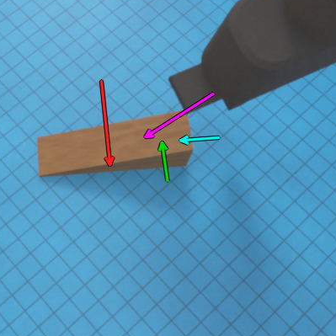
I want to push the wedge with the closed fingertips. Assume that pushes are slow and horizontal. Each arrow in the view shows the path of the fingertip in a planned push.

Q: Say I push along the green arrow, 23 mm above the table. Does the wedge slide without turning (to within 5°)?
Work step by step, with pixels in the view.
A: The push goes from [167, 180] to [162, 142].
In the view, it goes mostly up.
The center of mass is at [131, 145]. Projected to the push's height, it's at [133, 139].
The push's line passes right of the center of mass.
Pushing up, right of the center of mass, turns it counterclockwise.
Answer: No
